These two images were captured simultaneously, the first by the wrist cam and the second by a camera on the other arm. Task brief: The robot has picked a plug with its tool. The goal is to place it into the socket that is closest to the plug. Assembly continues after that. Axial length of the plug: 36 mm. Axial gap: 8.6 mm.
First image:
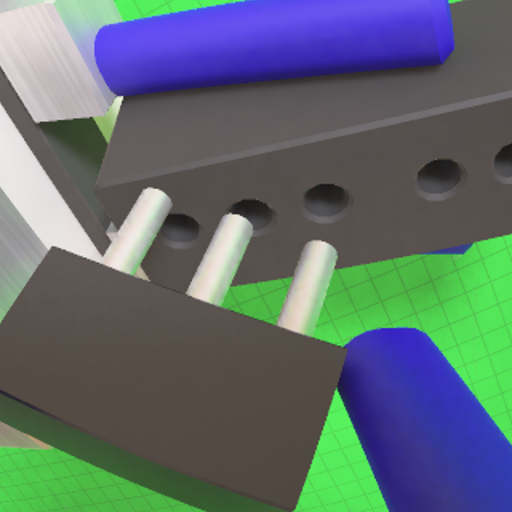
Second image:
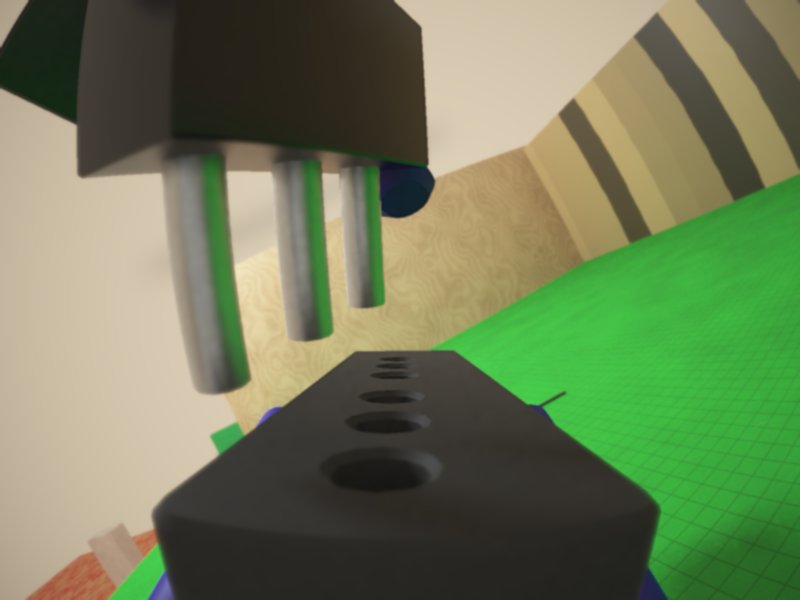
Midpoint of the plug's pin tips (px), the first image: [237, 225]
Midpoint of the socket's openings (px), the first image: [250, 218]
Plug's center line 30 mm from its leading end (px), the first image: [146, 417]
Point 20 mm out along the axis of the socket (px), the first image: [243, 325]
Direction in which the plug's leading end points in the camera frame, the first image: [0.41, -0.65, 0.64]
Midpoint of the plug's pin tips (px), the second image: [310, 333]
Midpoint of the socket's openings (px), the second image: [387, 421]
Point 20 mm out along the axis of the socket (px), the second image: [385, 216]
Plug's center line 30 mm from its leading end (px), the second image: [293, 32]
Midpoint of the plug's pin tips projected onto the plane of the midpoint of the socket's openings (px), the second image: [312, 418]
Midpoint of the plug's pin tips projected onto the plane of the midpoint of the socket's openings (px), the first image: [240, 183]
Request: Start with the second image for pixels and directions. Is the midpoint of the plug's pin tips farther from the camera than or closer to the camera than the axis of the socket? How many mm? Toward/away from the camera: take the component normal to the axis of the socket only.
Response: Farther, 1.8 mm
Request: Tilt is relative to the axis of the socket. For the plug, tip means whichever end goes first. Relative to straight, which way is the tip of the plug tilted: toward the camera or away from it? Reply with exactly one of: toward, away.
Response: away
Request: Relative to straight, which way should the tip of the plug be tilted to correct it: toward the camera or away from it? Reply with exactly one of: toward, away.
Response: toward
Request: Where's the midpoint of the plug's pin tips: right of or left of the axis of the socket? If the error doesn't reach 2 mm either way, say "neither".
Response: Left
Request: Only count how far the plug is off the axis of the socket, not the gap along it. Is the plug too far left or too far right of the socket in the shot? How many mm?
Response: Left, 7.4 mm
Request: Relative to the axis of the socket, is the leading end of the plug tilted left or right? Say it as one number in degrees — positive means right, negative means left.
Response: 4.0
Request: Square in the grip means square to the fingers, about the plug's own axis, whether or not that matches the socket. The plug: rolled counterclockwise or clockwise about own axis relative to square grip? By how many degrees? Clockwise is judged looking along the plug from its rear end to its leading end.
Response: Counterclockwise, 1.1°
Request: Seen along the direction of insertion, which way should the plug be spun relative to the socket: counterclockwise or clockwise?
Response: It should be spun counterclockwise.
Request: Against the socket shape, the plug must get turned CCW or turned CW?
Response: CCW
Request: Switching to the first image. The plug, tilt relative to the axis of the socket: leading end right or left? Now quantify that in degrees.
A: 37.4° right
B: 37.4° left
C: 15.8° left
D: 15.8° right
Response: D
